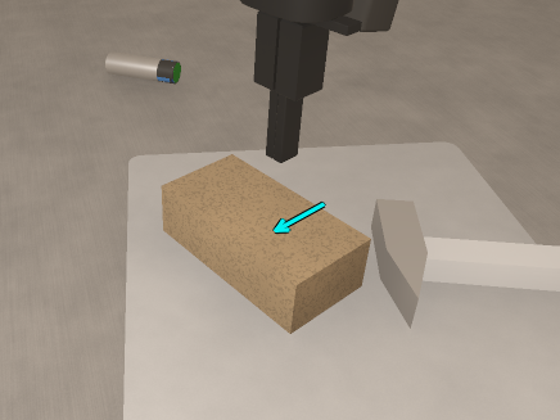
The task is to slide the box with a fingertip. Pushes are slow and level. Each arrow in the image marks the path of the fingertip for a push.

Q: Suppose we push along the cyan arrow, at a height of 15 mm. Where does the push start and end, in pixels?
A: From [322, 204] to [276, 230]

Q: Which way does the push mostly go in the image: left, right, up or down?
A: left

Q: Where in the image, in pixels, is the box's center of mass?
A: [258, 234]

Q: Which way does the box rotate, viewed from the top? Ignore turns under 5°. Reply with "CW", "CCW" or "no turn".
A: no turn
